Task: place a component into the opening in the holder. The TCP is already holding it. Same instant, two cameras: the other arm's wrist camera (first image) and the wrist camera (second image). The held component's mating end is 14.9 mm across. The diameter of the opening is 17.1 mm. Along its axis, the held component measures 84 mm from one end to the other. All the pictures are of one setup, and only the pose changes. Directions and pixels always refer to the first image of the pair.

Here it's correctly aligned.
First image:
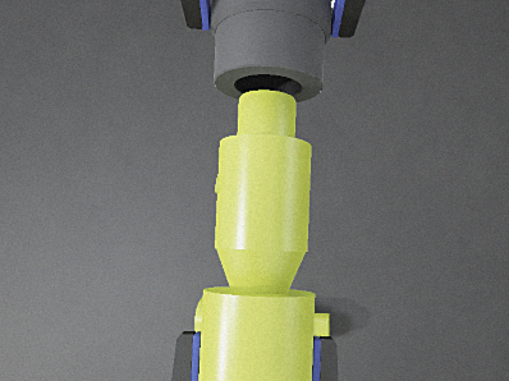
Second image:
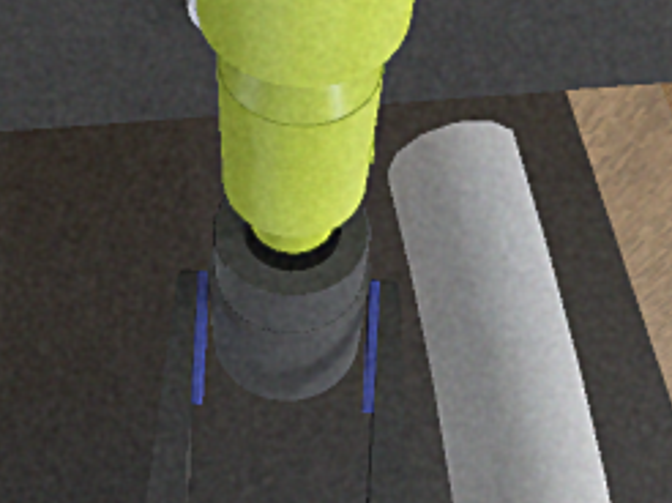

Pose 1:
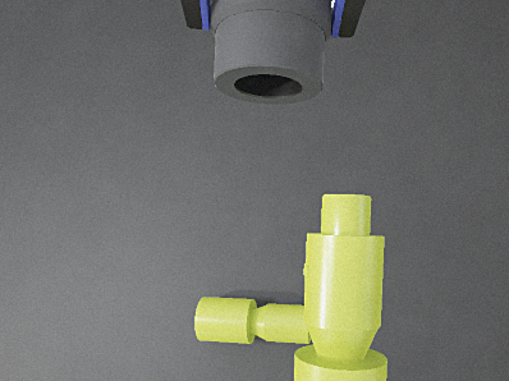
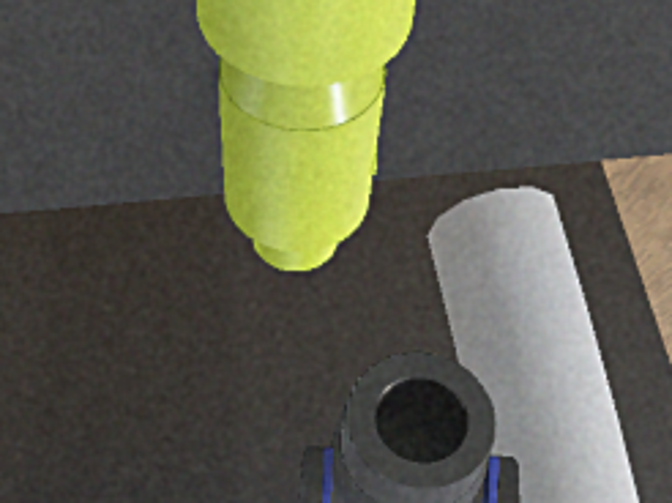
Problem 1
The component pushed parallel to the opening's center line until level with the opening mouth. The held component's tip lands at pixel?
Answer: (349, 117)
